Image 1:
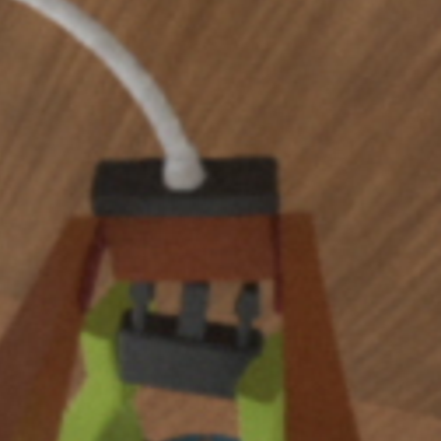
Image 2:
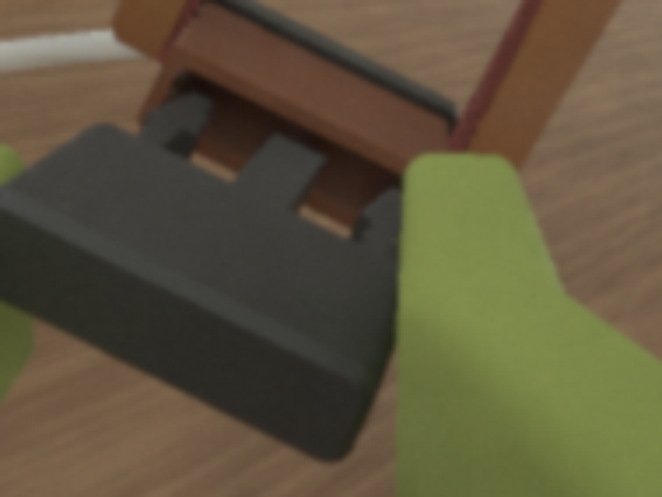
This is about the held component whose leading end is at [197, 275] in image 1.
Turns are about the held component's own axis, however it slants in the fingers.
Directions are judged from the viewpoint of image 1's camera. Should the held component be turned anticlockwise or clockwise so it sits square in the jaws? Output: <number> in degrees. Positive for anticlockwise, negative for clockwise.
-22

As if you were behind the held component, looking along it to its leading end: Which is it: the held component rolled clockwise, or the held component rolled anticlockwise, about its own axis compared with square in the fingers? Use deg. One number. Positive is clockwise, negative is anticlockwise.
+22

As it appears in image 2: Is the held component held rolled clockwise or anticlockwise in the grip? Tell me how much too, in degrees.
22° clockwise

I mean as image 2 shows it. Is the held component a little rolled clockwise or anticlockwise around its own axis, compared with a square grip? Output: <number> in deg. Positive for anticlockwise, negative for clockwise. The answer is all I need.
-22
